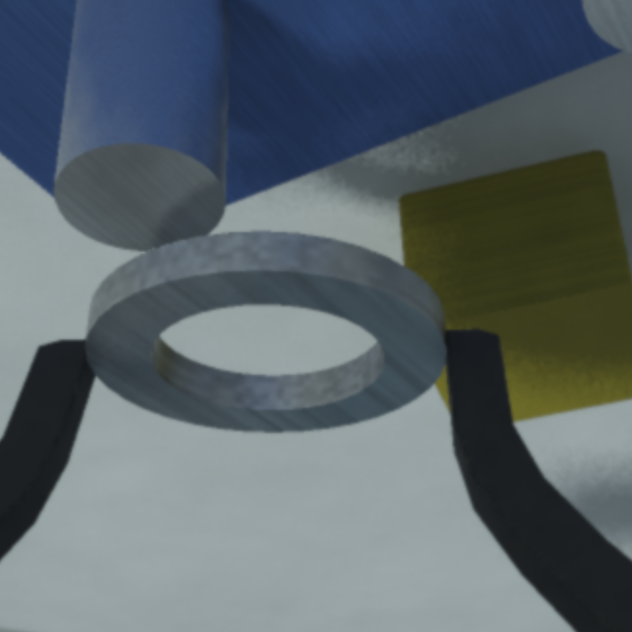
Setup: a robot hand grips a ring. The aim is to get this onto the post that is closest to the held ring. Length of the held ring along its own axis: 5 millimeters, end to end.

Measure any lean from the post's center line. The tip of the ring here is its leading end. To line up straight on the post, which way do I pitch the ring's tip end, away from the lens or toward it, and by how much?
Away from the lens, 6°
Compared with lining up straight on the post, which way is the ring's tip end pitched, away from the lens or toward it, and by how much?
Toward the lens, 6°
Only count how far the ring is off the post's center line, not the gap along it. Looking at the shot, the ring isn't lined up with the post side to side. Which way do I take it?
Left
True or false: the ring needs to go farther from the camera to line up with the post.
False
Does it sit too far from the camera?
Yes.
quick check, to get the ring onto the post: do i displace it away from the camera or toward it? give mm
toward the camera, 5.6 mm
